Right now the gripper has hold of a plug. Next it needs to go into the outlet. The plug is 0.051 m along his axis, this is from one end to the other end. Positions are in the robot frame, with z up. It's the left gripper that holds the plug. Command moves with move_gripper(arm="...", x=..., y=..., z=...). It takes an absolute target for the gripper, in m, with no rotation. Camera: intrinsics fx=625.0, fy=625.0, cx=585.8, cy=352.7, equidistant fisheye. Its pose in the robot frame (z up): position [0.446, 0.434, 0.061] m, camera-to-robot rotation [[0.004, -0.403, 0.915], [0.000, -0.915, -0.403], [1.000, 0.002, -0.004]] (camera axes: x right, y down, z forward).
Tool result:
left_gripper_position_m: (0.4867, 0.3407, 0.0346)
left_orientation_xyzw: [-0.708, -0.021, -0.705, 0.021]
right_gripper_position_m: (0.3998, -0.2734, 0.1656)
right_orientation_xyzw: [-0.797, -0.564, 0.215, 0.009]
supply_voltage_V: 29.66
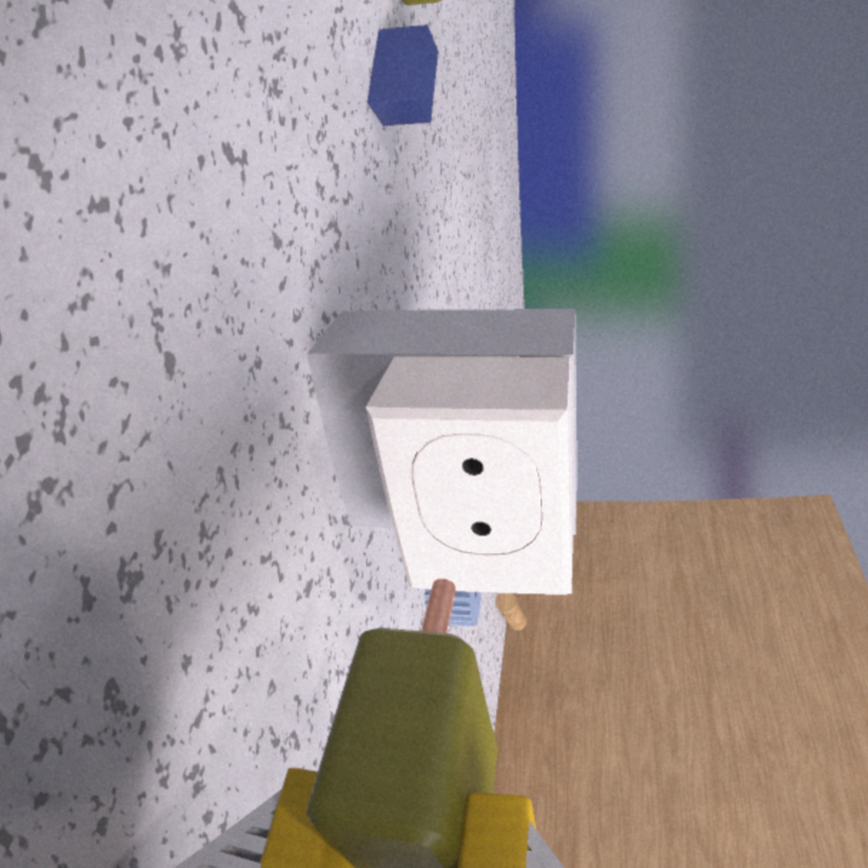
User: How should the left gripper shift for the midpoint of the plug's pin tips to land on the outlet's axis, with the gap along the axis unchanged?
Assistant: move_gripper(arm="left", x=0.4867, y=0.3409, z=0.0346)

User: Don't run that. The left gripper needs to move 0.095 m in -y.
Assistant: move_gripper(arm="left", x=0.4867, y=0.2457, z=0.0346)
